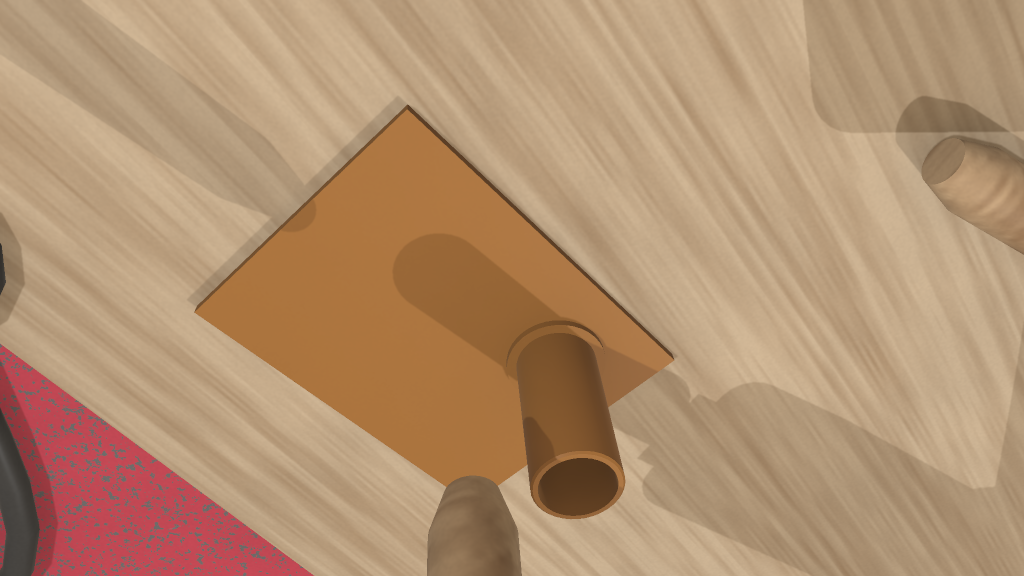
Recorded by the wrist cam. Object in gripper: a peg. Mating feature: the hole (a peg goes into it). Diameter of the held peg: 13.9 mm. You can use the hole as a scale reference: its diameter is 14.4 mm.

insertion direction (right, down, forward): [-0.07, -0.54, 0.84]
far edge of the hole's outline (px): [579, 515]
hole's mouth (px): [578, 487]
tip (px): [472, 496]
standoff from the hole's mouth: 8.7 mm
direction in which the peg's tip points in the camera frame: [-0.06, -0.54, 0.84]
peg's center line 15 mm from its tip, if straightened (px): [474, 572]
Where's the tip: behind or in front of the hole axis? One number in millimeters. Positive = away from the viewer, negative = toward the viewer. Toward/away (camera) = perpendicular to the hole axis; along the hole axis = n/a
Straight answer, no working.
-10.0
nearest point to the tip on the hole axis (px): [584, 525]
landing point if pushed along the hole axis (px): [470, 457]
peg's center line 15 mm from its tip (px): [474, 572]
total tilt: 0°
